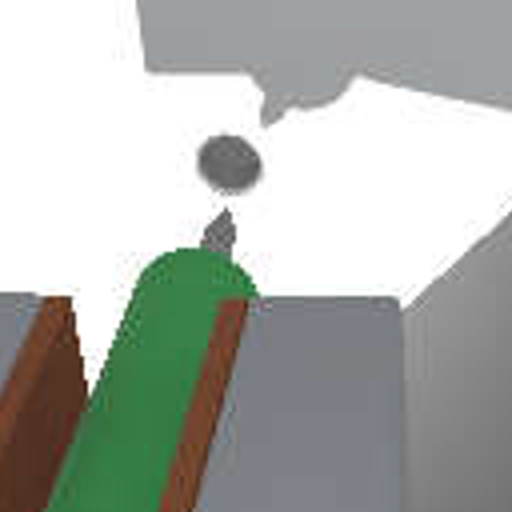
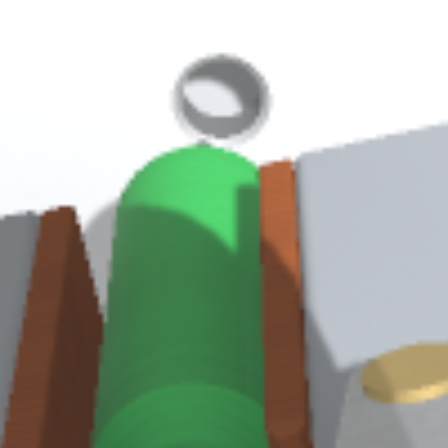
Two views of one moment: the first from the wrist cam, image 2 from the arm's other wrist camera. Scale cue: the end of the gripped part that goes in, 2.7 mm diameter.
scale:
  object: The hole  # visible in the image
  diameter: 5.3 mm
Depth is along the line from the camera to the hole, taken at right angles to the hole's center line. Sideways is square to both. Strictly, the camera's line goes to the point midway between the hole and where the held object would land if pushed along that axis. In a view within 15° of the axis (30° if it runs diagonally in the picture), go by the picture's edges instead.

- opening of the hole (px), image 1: [229, 165]
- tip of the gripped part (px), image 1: [228, 209]
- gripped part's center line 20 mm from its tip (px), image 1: [186, 339]
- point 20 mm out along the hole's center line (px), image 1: [189, 283]
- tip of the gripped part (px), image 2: [202, 143]
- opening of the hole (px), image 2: [221, 101]
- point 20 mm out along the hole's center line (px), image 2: [220, 207]
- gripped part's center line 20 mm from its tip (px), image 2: [199, 258]
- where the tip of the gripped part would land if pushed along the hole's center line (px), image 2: [203, 104]
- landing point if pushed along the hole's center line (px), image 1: [242, 166]
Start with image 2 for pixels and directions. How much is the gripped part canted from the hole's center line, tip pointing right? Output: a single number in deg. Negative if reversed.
0
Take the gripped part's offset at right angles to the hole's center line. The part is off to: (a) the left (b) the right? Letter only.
a
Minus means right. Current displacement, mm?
1.1 mm
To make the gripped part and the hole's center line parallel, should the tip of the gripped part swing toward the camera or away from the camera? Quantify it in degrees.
0°
